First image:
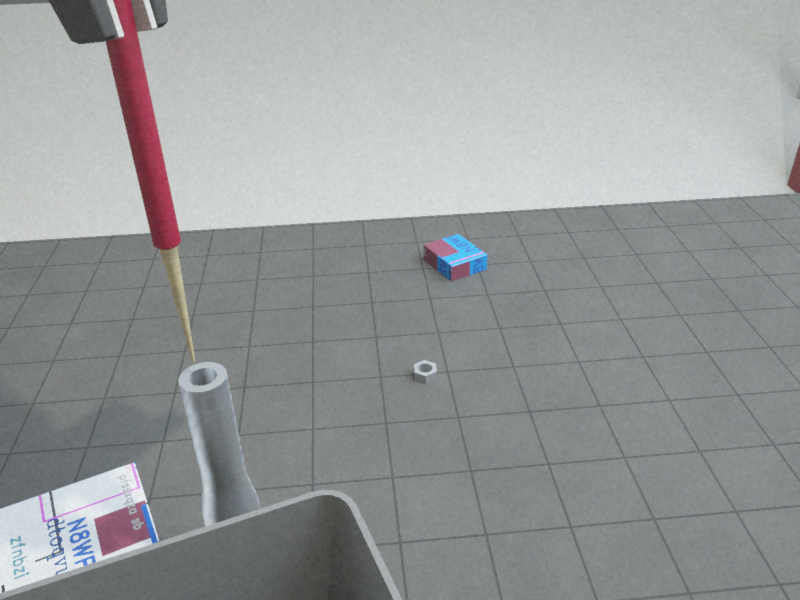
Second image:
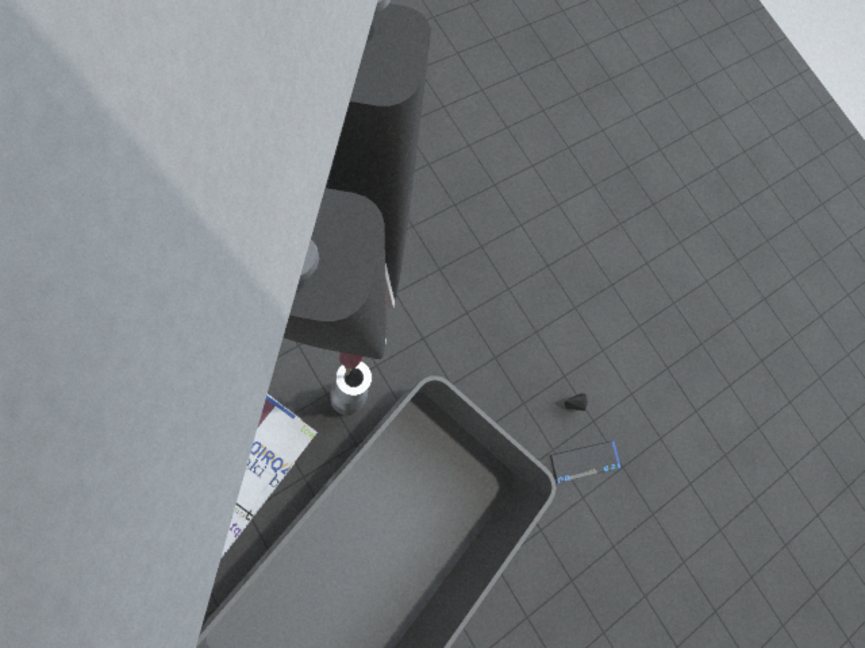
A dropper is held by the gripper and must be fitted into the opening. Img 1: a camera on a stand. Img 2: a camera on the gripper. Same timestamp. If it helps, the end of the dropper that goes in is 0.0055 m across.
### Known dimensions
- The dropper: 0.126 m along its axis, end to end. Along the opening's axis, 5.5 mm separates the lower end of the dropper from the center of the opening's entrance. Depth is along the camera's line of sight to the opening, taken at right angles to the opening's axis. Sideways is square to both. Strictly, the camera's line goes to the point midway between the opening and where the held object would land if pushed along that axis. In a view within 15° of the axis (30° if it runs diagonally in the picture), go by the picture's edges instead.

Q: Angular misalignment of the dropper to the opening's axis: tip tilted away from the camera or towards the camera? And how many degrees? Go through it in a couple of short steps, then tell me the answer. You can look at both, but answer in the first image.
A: Tip at (193, 360)
50 mm back along its center line: (165, 236)
If it were straight, that would be at (165, 236)
The difference has a component of 0.0 px towards the camera
At about 1.44 px/mm, that's 0.0 / 1.44 = 0.0 mm
Its rear end leans asin(0.0 / 50) = 0° that way
Answer: 0°
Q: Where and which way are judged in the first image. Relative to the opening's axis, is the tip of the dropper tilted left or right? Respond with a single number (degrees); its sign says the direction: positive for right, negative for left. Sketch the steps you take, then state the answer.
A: Tip at (193, 360)
50 mm back along its center line: (165, 236)
If it were straight, that would be at (165, 236)
The difference has a component of 0.0 px right
At about 3.3 px/mm, that's 0.0 / 3.3 = 0.0 mm
Its rear end leans asin(0.0 / 50) = 0° that way
Answer: 0
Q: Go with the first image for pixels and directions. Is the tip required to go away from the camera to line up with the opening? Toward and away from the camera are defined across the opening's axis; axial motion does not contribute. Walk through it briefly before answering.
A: Tip at (193, 360), opening at (202, 376)
Gap along the axis ≈ 5.5 mm
Pushed straight in, it lands at (196, 373)
Its miss has a component of 5.0 px away from the camera
Scale that way ≈ 1.7 px/mm
Offset = 5.0 / 1.7 = 2.9 mm
Answer: no
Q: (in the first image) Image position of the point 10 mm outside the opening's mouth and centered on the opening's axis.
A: (197, 354)
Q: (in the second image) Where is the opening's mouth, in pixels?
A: (353, 377)
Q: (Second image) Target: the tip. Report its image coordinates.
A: (347, 374)
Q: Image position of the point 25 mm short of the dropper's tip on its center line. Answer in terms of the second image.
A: (348, 366)
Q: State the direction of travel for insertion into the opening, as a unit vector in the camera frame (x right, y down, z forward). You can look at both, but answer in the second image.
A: [-0.19, 0.23, 0.95]
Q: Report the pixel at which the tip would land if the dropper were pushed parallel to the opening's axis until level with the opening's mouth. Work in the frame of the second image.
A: (346, 376)
